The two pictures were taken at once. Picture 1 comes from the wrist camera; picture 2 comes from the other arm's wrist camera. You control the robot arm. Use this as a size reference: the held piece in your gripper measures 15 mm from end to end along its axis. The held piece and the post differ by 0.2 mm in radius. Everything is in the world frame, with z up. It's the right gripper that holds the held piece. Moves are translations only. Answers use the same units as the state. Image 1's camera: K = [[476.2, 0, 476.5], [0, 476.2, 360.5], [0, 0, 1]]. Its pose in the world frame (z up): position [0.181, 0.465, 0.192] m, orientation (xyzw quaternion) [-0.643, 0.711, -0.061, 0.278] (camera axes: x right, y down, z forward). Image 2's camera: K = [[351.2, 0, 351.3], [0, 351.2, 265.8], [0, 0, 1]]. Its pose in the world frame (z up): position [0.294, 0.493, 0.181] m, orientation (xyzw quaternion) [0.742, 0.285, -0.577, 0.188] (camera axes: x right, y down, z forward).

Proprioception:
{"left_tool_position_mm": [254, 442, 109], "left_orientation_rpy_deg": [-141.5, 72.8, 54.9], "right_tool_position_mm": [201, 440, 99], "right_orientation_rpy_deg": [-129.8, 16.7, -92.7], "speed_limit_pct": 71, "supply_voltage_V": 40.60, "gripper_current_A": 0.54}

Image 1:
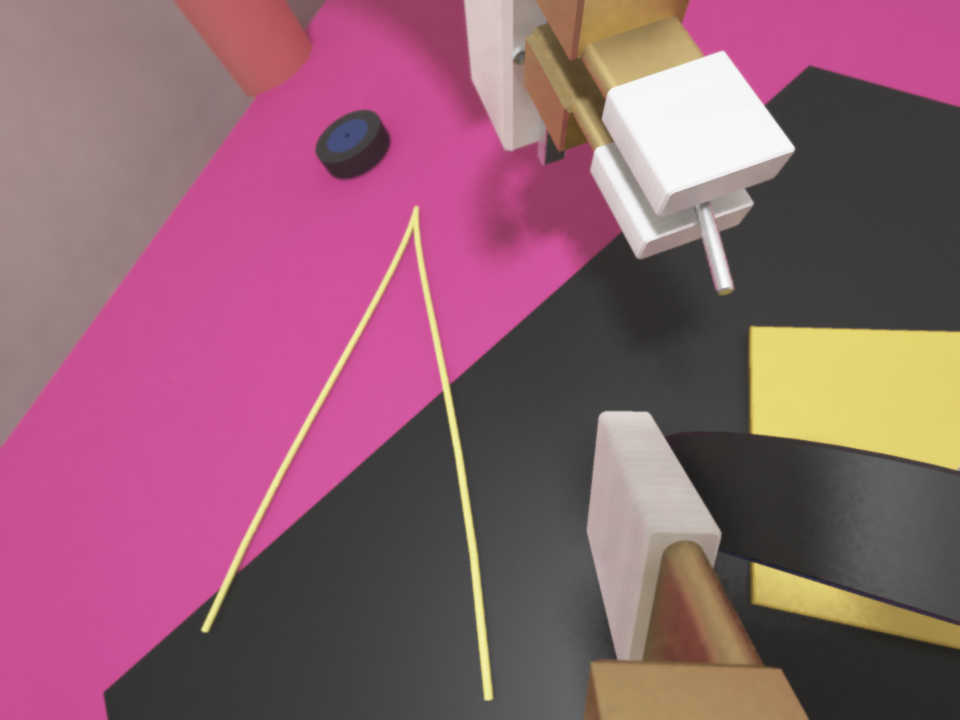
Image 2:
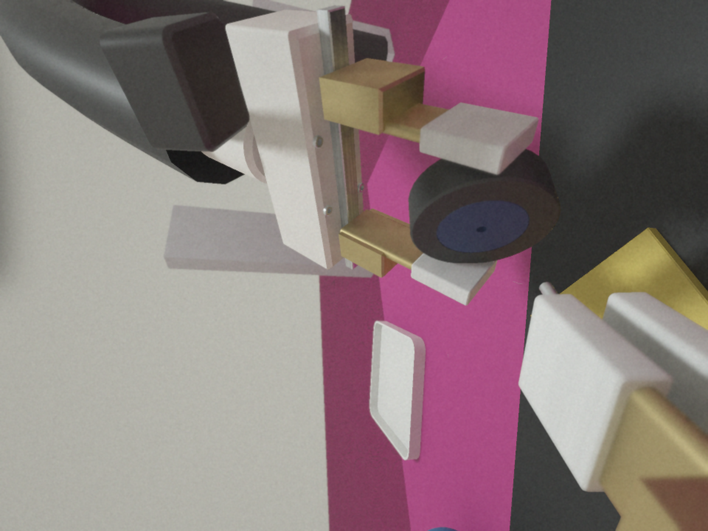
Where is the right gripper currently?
[201, 440, 99]
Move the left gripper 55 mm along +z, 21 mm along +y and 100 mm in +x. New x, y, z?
[354, 463, 164]
